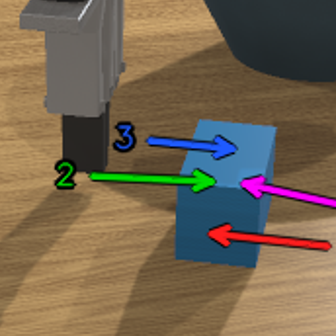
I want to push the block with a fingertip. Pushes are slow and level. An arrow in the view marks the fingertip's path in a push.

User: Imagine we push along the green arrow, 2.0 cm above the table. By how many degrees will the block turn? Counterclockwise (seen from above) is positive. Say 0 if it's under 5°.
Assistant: 0
